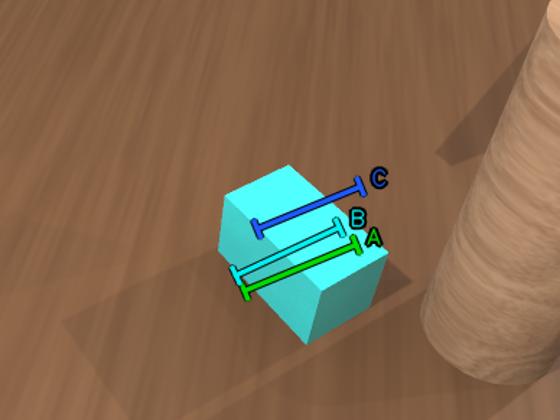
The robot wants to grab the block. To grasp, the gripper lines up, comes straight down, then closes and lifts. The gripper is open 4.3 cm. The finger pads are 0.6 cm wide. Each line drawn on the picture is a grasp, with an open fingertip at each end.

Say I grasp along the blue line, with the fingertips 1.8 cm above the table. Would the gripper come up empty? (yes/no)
yes
